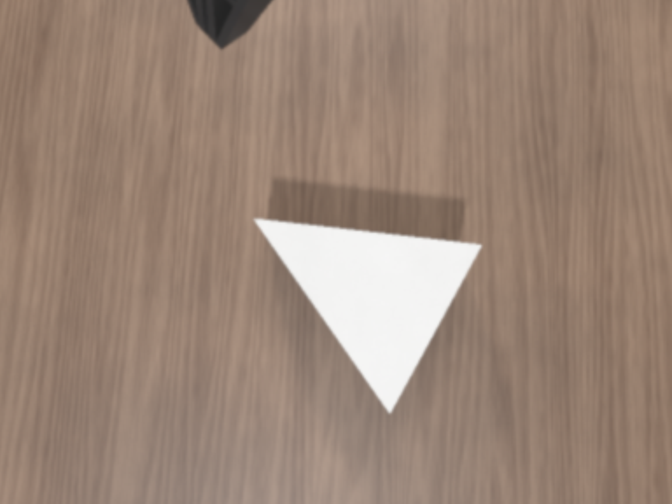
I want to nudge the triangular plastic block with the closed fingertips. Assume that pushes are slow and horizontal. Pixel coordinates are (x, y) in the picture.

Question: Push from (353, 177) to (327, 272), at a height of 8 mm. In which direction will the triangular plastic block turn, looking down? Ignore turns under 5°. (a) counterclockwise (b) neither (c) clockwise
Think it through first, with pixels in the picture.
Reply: In the picture, it goes mostly down.
The center of mass is at (370, 291).
The push's line passes left of the center of mass.
Pushing down, left of the center of mass, turns it counterclockwise.
Answer: a
